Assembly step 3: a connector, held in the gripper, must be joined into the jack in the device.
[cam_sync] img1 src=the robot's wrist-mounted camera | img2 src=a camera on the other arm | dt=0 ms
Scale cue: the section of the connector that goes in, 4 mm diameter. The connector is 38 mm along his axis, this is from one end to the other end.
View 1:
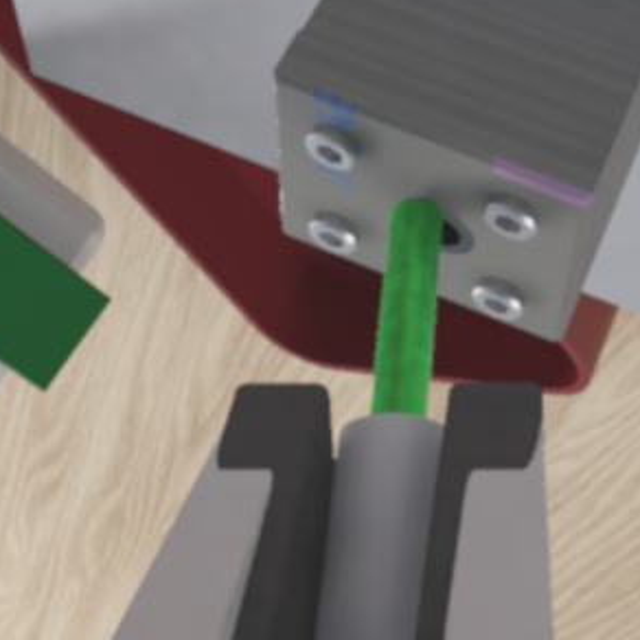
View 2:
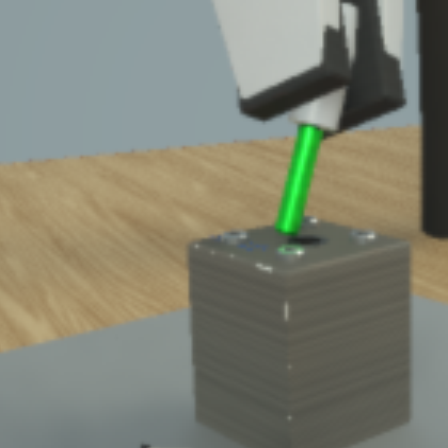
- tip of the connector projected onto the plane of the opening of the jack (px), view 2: (285, 238)

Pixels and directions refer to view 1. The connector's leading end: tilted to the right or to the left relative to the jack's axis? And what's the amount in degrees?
19° left

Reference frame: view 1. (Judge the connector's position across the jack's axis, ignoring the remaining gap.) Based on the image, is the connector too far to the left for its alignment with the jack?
Yes

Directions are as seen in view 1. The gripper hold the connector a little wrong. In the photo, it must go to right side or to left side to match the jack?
Right side
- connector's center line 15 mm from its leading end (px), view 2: (307, 143)
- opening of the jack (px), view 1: (435, 228)
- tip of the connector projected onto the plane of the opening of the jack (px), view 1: (421, 199)
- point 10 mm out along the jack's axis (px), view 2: (306, 178)
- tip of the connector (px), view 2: (285, 234)
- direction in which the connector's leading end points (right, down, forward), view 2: [-0.23, 0.97, -0.09]

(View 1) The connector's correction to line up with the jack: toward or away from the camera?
Away

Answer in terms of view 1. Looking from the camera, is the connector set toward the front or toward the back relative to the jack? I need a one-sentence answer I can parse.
It is set toward the front.
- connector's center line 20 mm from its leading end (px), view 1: (393, 466)
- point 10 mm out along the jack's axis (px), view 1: (380, 340)
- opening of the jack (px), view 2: (307, 240)
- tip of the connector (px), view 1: (417, 206)

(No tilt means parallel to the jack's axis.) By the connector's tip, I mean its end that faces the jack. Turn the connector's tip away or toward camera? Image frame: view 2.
away

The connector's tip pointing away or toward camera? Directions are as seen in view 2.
toward
